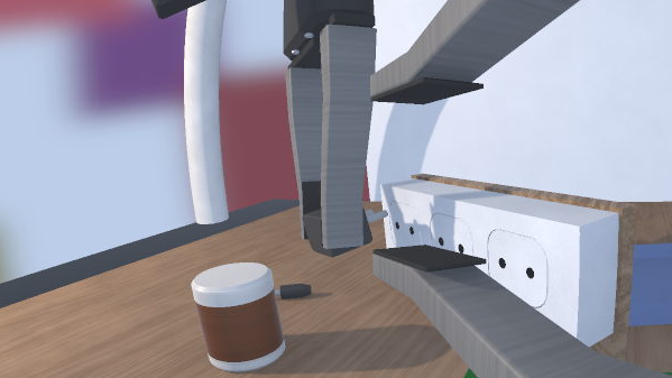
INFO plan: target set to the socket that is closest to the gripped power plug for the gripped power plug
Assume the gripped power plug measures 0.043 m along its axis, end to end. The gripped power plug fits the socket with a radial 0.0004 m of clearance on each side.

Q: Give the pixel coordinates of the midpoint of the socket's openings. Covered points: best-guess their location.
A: (404, 228)
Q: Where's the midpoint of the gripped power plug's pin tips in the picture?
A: (379, 212)
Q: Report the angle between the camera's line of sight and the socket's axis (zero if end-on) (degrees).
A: 63
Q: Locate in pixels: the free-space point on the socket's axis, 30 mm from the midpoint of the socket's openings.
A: (361, 237)
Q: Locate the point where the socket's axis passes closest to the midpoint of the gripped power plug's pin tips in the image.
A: (382, 233)
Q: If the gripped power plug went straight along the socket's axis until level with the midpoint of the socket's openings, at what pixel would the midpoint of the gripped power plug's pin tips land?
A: (401, 207)
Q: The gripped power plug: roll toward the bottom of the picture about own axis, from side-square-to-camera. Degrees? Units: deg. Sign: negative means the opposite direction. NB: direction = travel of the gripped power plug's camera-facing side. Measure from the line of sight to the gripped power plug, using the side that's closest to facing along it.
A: +11
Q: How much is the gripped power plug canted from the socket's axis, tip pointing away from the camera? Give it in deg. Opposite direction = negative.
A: +1
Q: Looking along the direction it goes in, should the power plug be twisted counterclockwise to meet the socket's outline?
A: No.
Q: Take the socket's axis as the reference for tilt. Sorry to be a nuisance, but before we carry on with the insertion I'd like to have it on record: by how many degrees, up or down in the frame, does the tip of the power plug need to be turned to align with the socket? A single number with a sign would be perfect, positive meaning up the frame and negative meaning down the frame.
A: -8°
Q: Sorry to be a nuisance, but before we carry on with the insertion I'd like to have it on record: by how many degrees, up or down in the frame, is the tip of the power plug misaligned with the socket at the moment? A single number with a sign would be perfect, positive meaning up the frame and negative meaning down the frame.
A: +8°
